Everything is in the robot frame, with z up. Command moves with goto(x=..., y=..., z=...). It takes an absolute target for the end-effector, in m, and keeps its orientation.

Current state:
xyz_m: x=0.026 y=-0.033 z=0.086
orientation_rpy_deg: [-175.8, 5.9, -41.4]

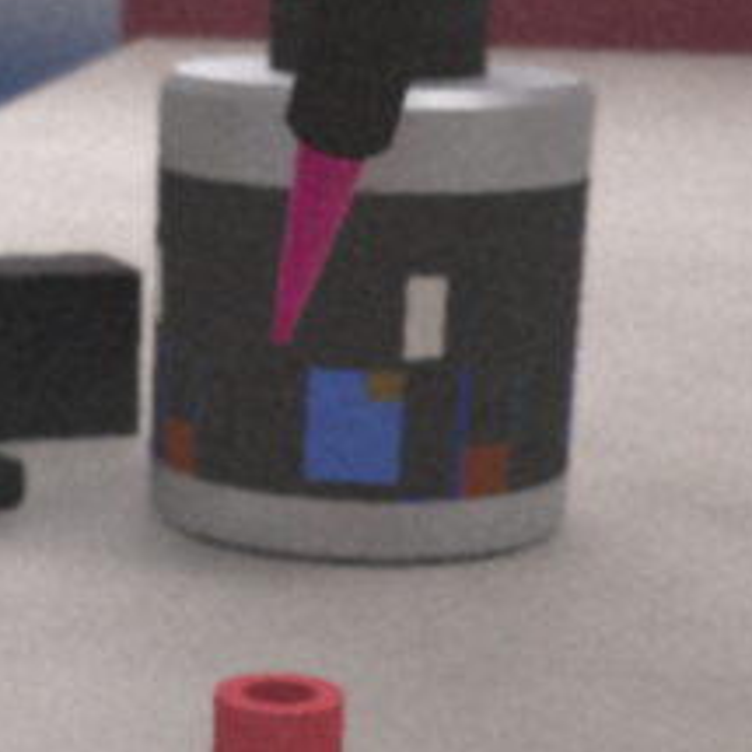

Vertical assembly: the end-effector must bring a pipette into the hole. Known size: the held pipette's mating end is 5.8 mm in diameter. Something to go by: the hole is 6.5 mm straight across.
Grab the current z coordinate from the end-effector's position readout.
0.086
